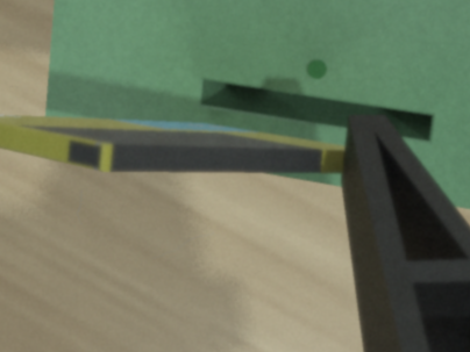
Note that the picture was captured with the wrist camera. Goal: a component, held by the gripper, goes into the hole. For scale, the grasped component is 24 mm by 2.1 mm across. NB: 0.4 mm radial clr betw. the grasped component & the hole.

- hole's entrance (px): [312, 110]
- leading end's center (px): [284, 146]
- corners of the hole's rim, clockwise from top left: [202, 79], [432, 115], [429, 141], [199, 104]
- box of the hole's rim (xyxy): [199, 79, 432, 141]
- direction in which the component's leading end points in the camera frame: [0.75, 0.10, 0.65]
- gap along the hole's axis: 8.3 mm
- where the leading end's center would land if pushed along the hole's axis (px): [300, 128]
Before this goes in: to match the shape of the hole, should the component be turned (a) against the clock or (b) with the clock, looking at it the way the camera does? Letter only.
b
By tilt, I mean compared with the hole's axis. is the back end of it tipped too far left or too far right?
left
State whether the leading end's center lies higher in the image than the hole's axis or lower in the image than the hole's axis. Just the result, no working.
lower
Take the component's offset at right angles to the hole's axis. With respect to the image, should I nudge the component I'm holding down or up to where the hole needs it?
up
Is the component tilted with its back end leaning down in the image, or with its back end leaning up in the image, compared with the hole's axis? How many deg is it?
up, 10 deg
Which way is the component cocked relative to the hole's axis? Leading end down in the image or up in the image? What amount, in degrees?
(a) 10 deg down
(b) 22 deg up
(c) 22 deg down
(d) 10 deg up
a
